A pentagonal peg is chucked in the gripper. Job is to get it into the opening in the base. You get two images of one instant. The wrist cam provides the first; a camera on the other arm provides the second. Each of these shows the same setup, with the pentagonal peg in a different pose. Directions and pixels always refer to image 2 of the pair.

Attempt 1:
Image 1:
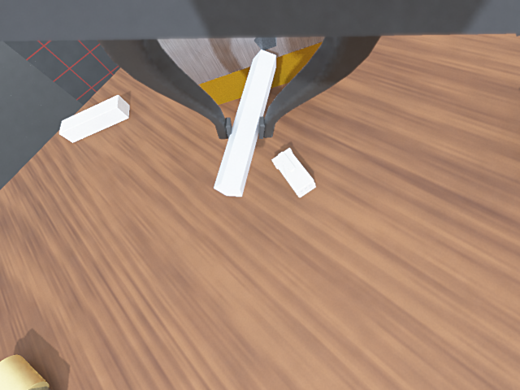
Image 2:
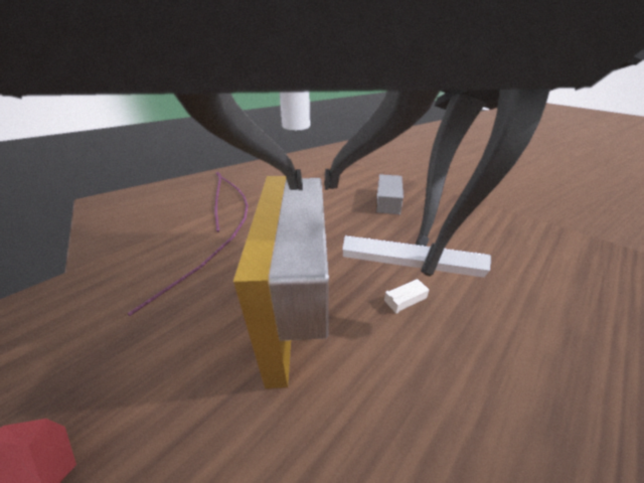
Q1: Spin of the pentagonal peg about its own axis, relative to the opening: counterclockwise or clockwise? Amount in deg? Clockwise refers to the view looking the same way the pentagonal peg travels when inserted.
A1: 2 degrees counterclockwise

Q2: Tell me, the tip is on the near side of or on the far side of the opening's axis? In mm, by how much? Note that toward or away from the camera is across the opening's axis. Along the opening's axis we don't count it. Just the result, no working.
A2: 0 mm
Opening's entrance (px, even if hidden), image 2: [323, 240]
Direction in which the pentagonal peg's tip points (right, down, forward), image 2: [-0.97, -0.14, 0.19]

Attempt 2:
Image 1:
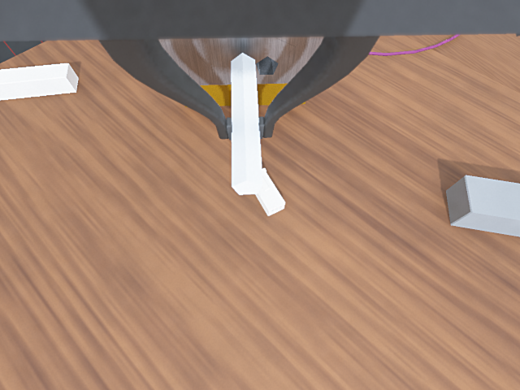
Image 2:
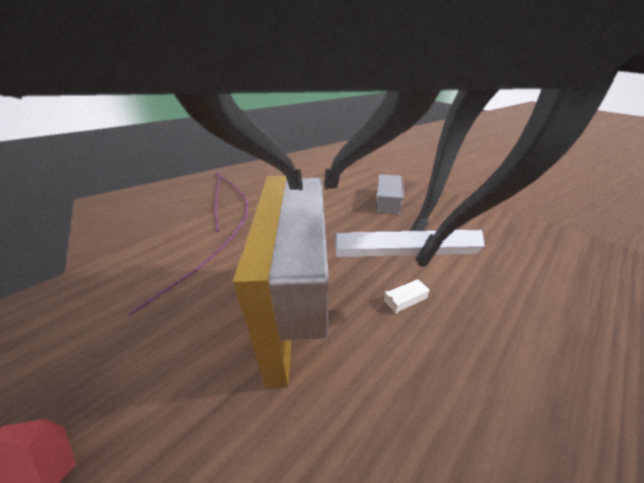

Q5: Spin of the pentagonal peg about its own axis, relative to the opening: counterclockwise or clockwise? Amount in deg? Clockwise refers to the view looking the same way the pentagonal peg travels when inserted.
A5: 2 degrees counterclockwise

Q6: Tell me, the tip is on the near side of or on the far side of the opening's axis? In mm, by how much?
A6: 16 mm to the near side
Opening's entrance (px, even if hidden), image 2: [323, 240]
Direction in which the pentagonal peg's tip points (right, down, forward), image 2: [-1.00, 0.02, -0.04]

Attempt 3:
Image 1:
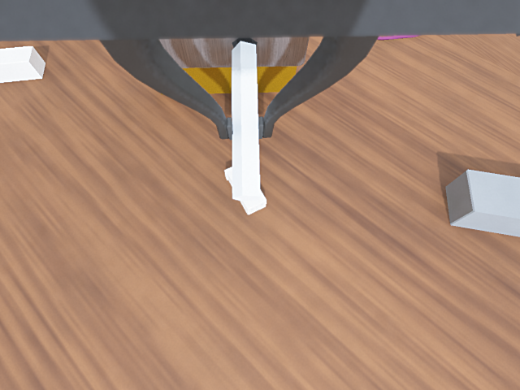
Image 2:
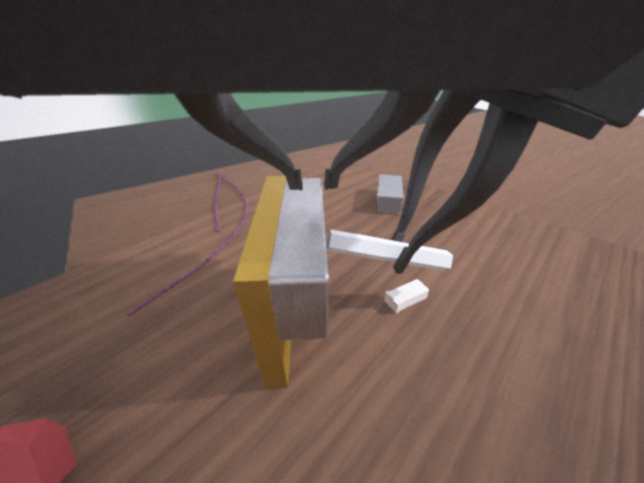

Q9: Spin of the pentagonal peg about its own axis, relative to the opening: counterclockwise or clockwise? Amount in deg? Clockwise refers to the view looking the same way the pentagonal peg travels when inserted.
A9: 19 degrees counterclockwise

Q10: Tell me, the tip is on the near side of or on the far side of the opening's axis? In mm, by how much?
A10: 0 mm
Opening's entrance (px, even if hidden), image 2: [323, 240]
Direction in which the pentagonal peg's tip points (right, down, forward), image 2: [-0.97, -0.17, -0.16]

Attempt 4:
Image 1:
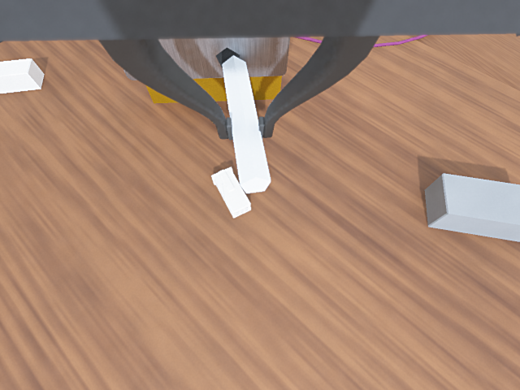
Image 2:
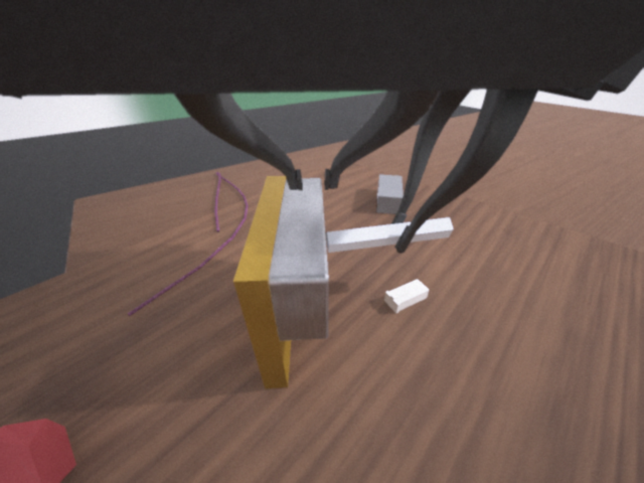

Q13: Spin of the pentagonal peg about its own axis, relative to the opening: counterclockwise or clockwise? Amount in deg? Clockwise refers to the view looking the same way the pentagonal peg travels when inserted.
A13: 1 degree clockwise

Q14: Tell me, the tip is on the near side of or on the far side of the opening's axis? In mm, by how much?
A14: 4 mm to the far side
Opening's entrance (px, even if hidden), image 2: [323, 240]
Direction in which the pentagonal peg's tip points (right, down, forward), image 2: [-0.99, 0.12, -0.10]
